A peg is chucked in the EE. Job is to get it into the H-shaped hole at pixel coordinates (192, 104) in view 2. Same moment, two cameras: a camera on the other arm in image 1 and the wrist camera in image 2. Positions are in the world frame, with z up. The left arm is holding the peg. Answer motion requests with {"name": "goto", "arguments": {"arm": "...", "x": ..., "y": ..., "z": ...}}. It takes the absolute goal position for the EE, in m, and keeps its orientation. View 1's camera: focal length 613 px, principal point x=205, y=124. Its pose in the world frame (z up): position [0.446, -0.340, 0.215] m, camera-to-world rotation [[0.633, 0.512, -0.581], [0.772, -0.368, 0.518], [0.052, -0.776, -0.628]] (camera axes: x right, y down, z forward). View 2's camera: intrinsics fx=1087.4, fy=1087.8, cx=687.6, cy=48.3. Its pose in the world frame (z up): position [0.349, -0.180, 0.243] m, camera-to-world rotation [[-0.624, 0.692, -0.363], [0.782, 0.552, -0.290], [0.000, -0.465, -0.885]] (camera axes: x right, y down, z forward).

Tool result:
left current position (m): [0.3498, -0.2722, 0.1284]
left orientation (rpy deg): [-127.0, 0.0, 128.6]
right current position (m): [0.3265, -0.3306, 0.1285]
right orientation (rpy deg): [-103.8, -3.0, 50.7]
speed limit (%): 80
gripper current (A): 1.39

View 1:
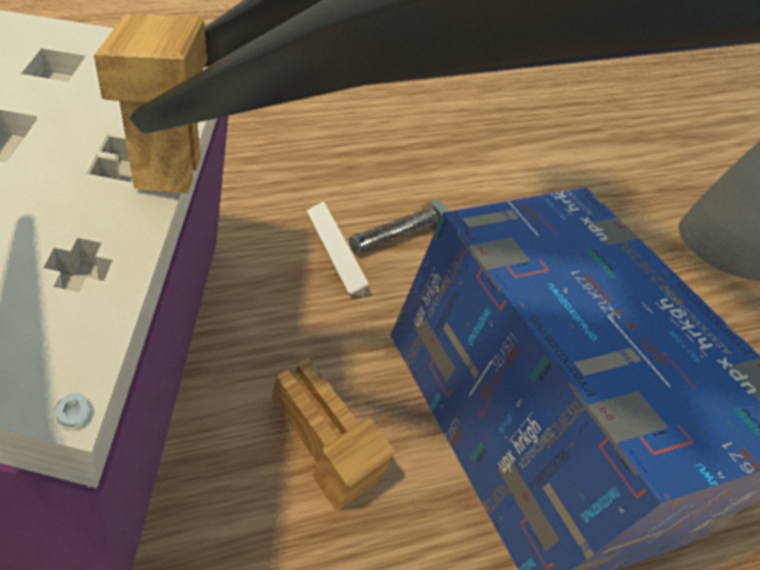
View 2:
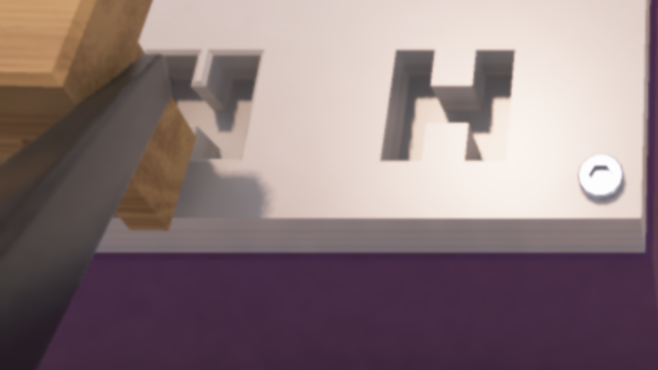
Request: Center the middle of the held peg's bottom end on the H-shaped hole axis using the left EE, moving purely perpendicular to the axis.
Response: {"name": "goto", "arguments": {"arm": "left", "x": 0.3370, "y": -0.2760, "z": 0.1284}}
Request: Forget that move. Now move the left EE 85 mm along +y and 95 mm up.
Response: {"name": "goto", "arguments": {"arm": "left", "x": 0.3498, "y": -0.1872, "z": 0.2234}}
